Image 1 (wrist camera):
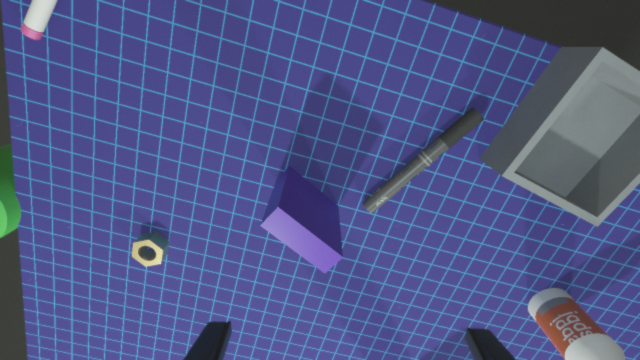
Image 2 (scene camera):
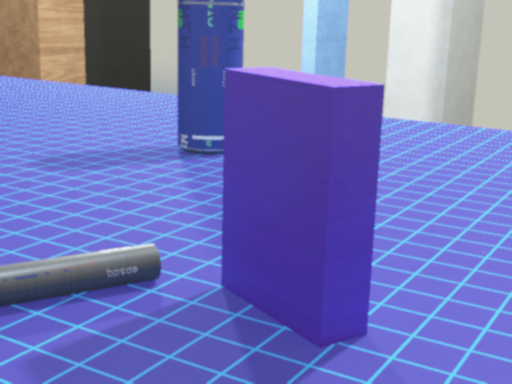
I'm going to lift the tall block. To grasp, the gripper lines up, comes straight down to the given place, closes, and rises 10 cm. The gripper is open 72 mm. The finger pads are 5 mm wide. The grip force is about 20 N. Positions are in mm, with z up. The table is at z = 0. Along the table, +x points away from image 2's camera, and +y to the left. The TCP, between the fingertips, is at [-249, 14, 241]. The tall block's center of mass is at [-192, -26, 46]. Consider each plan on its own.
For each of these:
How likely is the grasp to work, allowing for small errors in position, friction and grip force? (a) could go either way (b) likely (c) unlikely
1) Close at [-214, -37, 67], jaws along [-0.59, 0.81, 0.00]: b
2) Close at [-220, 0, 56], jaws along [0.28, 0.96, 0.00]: c
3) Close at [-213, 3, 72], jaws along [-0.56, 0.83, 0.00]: c
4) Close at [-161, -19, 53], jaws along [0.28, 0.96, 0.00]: c
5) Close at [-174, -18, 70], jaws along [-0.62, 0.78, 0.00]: b
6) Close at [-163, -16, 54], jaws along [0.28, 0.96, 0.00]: c
